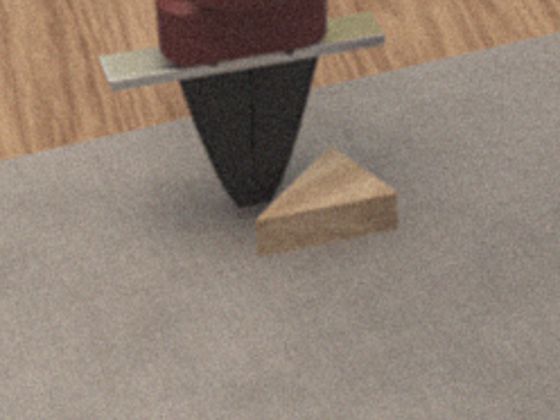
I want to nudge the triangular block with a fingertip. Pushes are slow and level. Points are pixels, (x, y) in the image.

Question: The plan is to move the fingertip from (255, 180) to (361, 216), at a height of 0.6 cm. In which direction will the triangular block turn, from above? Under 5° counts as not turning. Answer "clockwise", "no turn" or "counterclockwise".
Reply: clockwise
